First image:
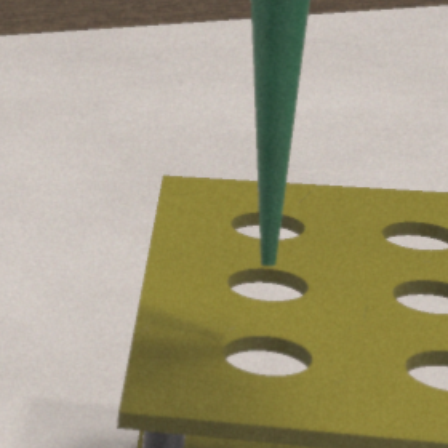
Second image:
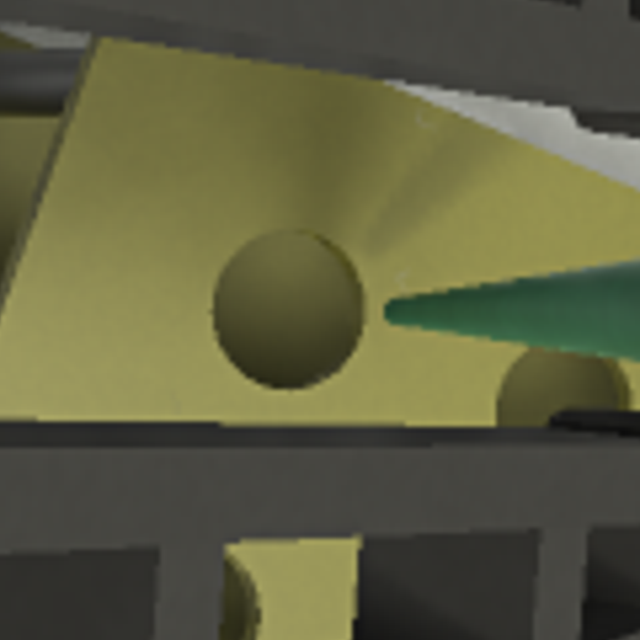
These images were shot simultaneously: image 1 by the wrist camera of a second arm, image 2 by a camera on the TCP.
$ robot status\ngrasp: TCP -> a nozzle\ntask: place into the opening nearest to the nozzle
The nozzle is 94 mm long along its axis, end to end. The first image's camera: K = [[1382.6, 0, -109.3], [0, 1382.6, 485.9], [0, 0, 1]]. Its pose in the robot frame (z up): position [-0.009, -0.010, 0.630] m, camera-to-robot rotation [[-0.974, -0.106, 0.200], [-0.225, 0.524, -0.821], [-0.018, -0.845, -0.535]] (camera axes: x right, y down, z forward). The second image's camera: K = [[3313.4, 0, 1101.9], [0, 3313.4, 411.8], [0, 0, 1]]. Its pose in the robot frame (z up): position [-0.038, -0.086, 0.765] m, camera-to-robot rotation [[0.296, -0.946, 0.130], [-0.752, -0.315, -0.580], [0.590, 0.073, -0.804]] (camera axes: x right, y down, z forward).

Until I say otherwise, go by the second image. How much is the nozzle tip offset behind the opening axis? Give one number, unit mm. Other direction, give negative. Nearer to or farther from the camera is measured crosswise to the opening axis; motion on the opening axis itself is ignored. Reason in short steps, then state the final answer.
The second image: tip at [395, 311], opening at [290, 310]
The first image: tip at [268, 264], opening at [267, 355]
Let g be the gap along the axis, d the offset away from the second image's camera, and s the offset downward in the second image
s ≈ -0.7 mm
In the second image it looks 6.7 mm out along the axis: 0.38 g + 0.92 d = 6.7
In the first image it looks 11.1 mm out along the axis: 0.9 g + 0.42 d + 0.12 s = 11.1
Solving: g = 11.2 mm, d = 2.7 mm
Final answer: 2.7
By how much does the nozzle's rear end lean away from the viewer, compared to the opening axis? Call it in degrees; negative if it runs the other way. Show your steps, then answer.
If it were straight, the nozzle would be seen about 24° from end-on
It's seen about 30° from end-on
Its rear end leans 30 - 24 = 6° away from the viewer, so its tip points toward the viewer
Final answer: 6
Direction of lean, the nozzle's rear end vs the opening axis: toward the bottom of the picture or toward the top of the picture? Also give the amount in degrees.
4 degrees up
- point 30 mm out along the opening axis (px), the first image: [300, 120]
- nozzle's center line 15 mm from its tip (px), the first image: [273, 142]
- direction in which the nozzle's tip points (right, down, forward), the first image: [0.08, 0.89, 0.45]
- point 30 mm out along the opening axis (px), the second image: [484, 333]
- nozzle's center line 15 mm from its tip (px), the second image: [517, 311]
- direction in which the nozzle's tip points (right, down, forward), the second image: [-0.67, -0.02, 0.74]
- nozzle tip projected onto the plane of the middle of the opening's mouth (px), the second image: [326, 303]
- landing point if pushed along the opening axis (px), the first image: [257, 346]
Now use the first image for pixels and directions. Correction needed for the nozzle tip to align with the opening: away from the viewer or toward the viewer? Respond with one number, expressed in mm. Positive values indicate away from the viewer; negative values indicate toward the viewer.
-2.2
